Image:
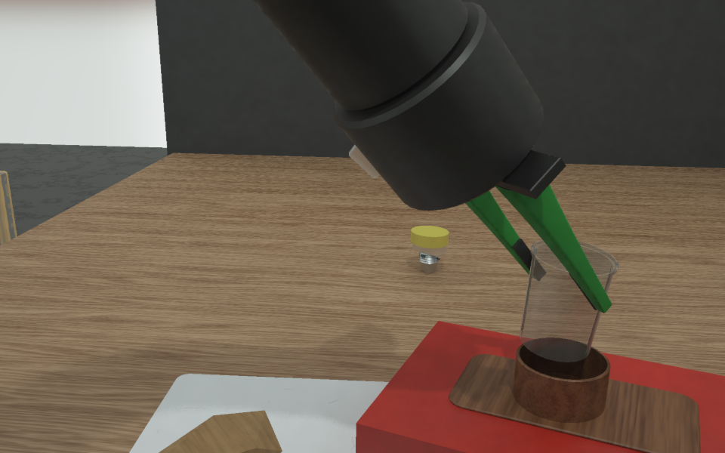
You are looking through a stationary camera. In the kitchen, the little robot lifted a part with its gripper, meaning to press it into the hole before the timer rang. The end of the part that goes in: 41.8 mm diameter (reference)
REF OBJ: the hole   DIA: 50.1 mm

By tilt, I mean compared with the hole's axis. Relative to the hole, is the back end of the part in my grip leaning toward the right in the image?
Yes

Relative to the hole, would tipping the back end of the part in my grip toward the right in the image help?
No

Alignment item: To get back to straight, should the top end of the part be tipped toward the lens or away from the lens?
The top end should be tipped 4° away from the lens.

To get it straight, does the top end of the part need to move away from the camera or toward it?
Away

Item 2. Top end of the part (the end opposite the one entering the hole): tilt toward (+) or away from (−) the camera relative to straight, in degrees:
4°

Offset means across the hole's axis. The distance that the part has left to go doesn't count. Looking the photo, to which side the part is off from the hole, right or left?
Left

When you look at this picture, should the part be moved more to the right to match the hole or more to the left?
right

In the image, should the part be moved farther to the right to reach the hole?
Yes

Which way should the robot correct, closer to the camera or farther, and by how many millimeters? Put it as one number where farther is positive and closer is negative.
-13.2 mm

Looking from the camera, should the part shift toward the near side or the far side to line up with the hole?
Near side

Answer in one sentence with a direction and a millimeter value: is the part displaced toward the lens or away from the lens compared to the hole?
It is displaced 13.2 mm away from the lens.
